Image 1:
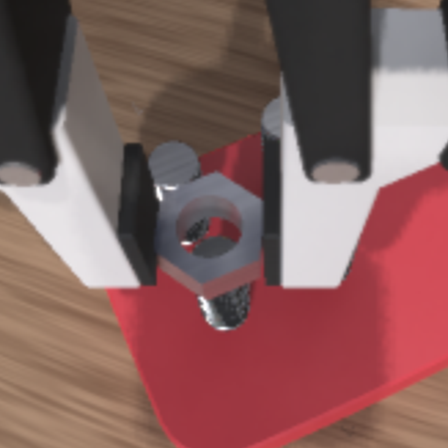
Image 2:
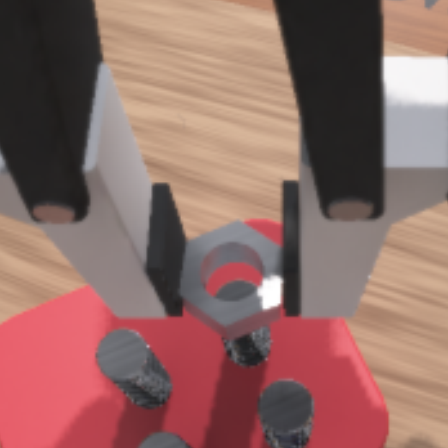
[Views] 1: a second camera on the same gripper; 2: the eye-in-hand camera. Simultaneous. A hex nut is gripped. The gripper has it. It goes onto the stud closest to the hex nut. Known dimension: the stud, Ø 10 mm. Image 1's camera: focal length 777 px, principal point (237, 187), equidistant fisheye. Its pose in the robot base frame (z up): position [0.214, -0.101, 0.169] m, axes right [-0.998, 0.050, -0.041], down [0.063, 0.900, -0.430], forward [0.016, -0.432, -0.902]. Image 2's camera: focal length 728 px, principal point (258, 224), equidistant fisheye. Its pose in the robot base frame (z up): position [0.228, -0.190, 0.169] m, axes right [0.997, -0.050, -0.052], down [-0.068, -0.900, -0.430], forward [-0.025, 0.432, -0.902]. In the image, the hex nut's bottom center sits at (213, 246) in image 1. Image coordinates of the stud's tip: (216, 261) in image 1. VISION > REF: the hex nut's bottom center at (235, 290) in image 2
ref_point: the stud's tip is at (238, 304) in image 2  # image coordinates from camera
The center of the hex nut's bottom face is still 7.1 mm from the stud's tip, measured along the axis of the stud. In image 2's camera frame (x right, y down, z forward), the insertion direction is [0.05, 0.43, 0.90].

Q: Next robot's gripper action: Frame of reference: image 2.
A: It's lined up and straight, so push it straight on.
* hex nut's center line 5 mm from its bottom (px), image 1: (211, 234)
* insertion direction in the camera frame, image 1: [0.04, 0.43, 0.90]
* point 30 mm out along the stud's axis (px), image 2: (222, 233)
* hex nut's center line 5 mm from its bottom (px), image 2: (233, 279)
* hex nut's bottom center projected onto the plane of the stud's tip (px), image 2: (239, 303)
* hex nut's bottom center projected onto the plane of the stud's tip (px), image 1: (216, 261)
